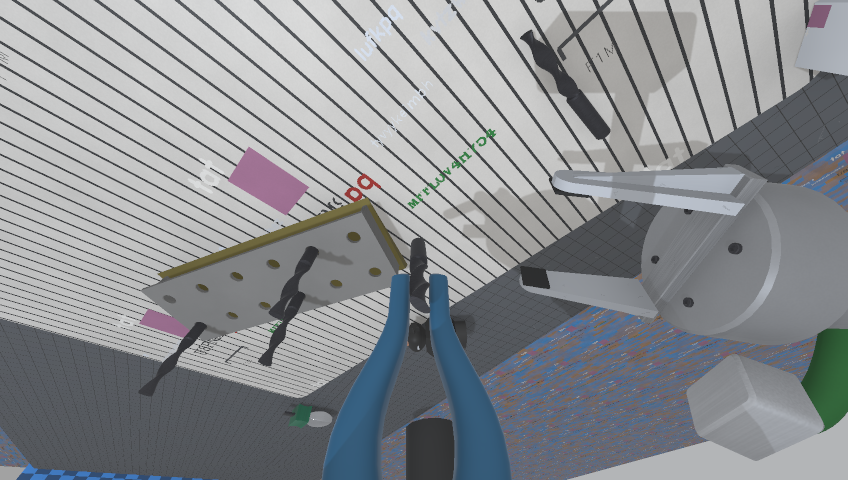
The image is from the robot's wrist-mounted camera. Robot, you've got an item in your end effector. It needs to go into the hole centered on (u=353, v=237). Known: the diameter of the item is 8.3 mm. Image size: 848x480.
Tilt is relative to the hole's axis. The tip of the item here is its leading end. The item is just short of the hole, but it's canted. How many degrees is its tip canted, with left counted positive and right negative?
-3°

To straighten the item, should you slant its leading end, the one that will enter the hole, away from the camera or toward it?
toward

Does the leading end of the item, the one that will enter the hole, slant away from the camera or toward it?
away

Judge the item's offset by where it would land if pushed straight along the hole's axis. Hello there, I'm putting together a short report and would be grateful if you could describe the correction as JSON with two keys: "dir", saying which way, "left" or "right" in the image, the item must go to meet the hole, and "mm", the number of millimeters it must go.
{"dir": "left", "mm": 40}

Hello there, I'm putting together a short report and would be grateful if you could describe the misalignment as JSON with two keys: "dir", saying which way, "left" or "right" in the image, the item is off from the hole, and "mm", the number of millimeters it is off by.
{"dir": "right", "mm": 40}

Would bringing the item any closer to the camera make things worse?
Yes

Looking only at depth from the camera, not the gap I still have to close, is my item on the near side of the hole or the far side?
It's on the near side.
